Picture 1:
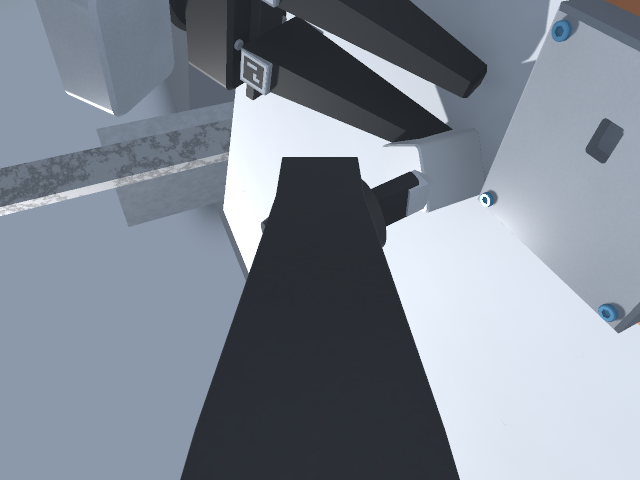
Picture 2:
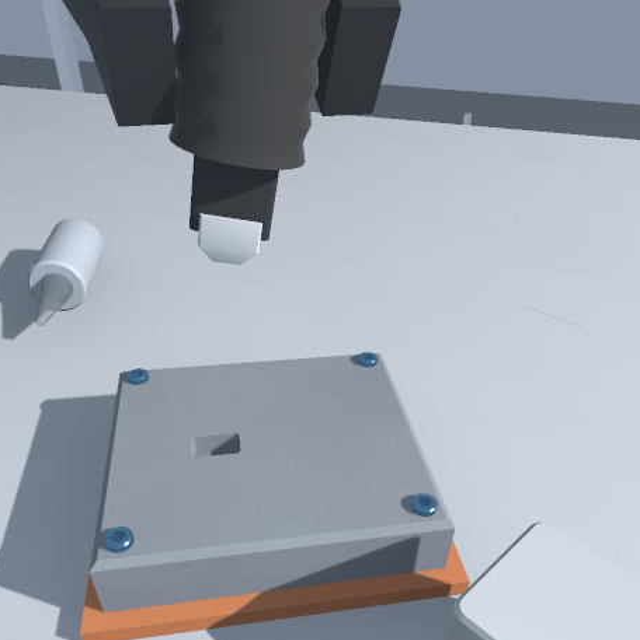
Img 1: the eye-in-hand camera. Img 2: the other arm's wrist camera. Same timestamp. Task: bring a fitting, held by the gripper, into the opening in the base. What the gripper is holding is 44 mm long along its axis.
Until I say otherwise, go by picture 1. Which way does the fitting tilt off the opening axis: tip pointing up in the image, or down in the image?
up
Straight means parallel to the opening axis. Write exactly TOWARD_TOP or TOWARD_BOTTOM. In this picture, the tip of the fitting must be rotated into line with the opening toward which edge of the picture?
TOWARD_BOTTOM
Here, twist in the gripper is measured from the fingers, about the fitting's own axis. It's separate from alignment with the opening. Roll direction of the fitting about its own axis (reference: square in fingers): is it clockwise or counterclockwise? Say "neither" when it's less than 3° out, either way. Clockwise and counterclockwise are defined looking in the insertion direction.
clockwise
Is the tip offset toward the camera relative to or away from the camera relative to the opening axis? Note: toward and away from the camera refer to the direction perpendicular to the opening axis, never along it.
away
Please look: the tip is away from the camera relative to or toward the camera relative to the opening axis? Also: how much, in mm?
away, 10.9 mm
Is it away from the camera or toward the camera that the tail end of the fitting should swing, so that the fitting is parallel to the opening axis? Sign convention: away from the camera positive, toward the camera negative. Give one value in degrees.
-8
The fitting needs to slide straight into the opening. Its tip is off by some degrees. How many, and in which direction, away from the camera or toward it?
8 degrees, toward the camera.
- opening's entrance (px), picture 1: (604, 141)
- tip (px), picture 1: (429, 184)
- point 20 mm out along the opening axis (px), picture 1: (552, 158)
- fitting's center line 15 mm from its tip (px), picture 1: (379, 208)
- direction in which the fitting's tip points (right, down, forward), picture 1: [0.88, -0.41, 0.22]
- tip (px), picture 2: (226, 259)
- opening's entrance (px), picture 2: (215, 445)
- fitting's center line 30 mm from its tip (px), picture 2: (247, 64)
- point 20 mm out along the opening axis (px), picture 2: (207, 376)
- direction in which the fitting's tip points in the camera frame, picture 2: [-0.21, 0.77, 0.61]
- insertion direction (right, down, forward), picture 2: [-0.03, 0.77, 0.64]
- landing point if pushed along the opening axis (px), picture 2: (244, 470)
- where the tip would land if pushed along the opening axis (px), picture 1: (567, 141)
